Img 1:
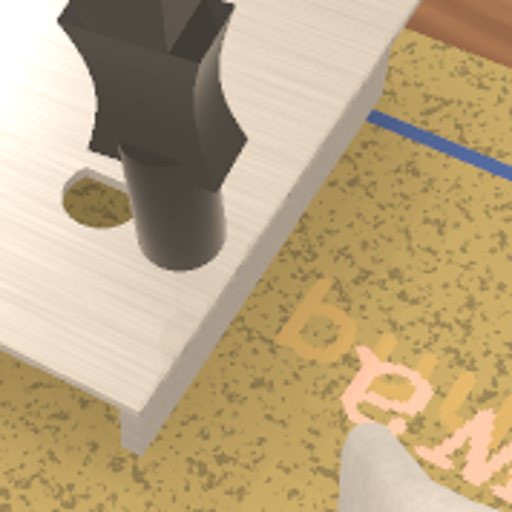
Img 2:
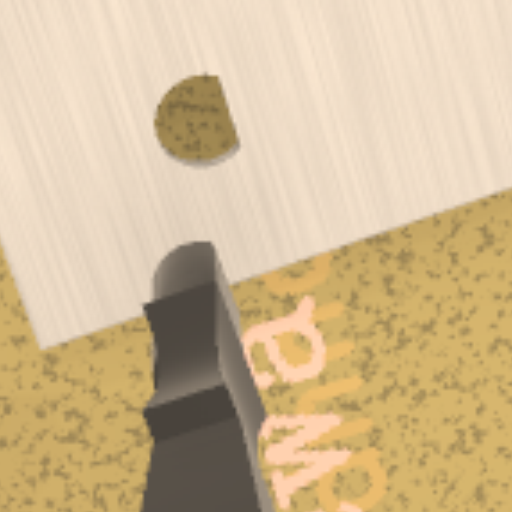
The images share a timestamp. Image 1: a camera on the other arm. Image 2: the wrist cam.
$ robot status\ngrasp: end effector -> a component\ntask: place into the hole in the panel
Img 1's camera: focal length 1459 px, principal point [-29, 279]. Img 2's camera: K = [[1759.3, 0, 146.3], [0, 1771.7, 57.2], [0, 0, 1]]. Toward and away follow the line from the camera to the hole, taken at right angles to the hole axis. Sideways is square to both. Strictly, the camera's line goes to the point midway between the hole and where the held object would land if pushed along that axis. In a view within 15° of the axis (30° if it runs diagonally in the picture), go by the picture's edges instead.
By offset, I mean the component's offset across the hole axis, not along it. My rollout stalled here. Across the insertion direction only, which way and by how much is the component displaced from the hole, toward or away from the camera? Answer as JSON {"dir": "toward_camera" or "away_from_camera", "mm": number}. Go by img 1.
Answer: {"dir": "toward_camera", "mm": 12.7}

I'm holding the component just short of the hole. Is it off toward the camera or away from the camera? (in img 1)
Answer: It's off toward the camera.

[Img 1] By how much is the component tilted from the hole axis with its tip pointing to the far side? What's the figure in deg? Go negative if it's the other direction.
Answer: +4

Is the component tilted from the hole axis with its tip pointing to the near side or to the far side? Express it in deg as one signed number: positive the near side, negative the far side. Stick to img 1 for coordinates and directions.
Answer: -4
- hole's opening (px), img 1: [103, 195]
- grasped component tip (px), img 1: [182, 236]
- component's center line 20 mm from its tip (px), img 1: [164, 132]
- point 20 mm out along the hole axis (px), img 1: [97, 86]
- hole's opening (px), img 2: [203, 121]
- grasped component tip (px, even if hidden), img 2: [200, 284]
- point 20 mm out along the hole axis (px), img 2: [234, 191]
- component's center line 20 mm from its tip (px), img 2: [206, 371]
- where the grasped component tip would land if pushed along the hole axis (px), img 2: [190, 255]
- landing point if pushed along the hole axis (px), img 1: [181, 273]

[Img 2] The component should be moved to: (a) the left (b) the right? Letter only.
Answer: b

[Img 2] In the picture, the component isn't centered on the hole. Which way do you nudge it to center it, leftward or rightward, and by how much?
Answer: Rightward, 6.8 mm
